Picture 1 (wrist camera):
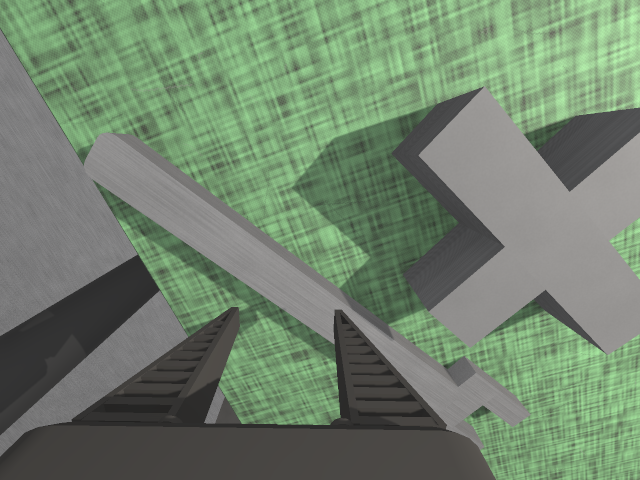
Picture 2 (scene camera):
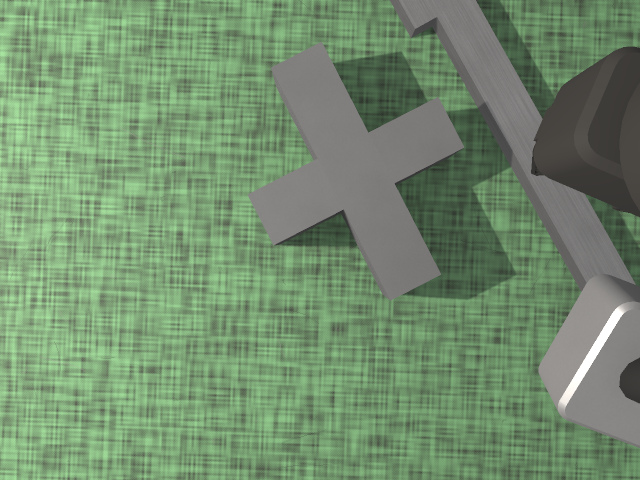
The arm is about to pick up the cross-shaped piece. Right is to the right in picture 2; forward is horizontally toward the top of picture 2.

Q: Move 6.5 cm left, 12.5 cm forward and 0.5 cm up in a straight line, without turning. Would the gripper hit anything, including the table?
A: No
